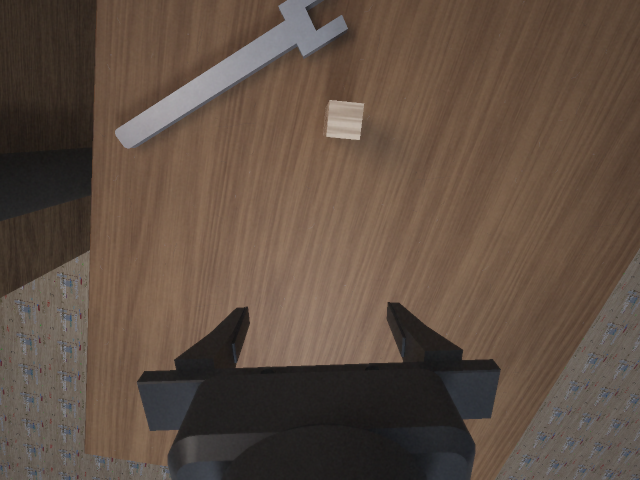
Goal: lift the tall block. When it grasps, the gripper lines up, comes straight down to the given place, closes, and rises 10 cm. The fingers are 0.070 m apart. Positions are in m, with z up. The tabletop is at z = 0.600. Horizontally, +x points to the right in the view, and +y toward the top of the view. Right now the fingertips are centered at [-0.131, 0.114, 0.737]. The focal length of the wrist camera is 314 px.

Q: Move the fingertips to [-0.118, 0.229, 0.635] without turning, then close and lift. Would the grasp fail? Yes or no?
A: Yes
